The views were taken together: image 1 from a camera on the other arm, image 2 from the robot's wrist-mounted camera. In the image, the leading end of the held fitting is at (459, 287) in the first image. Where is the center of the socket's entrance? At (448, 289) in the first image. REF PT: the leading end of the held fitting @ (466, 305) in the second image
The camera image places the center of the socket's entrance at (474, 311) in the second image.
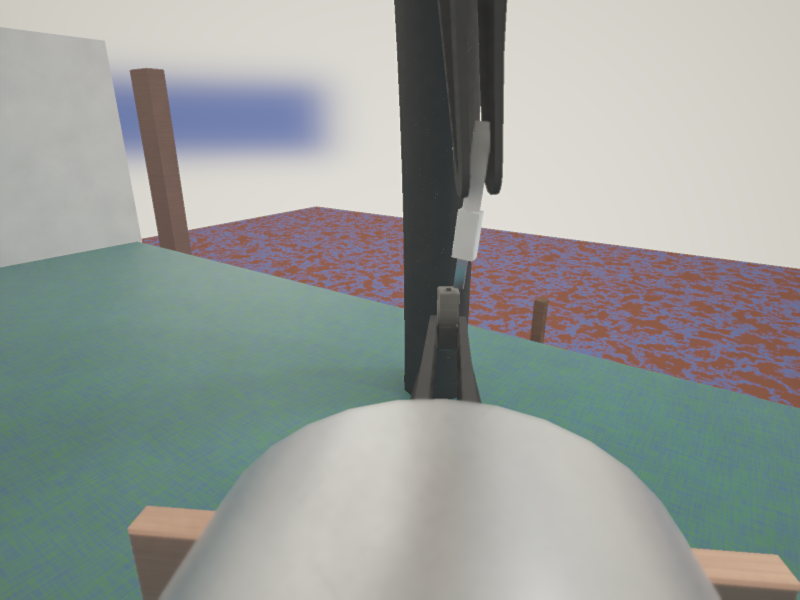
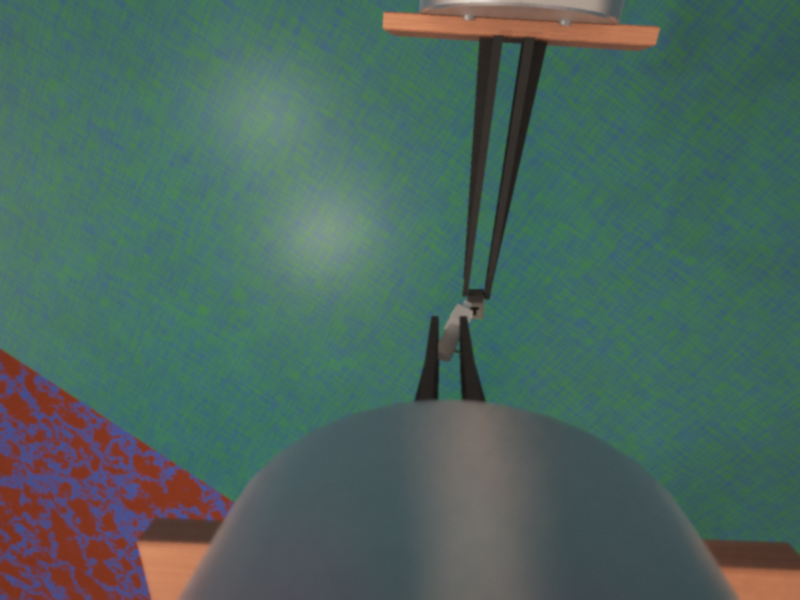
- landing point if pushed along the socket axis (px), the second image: (466, 303)
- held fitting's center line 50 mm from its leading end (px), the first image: (481, 139)
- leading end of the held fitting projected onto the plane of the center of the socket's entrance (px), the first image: (459, 292)
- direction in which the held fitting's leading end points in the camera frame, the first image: [-0.09, 0.92, 0.38]
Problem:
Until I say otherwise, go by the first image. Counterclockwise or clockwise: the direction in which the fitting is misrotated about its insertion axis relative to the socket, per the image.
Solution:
clockwise
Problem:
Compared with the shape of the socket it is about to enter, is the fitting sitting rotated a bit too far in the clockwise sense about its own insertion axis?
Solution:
Yes
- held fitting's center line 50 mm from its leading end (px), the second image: (444, 350)
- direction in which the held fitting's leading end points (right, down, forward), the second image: [0.27, -0.29, 0.92]
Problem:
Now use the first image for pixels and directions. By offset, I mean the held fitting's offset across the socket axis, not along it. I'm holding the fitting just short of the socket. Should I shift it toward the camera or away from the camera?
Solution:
I should shift it away from the camera.
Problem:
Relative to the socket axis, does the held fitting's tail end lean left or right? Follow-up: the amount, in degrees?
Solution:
right, 5 degrees
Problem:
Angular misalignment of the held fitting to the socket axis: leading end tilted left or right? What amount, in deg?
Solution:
left, 5 degrees
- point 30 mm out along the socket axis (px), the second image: (471, 336)
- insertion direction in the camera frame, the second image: [0.18, -0.30, 0.94]
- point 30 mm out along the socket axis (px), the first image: (452, 206)
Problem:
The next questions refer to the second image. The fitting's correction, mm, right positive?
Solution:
4 mm
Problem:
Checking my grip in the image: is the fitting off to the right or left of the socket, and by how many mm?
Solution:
Left, 4 mm
